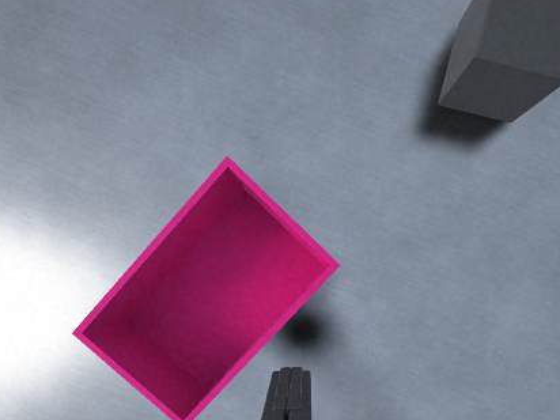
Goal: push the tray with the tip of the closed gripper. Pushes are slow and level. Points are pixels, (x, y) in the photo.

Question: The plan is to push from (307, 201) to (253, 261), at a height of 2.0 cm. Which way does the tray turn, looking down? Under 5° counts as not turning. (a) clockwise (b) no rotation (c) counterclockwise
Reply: b
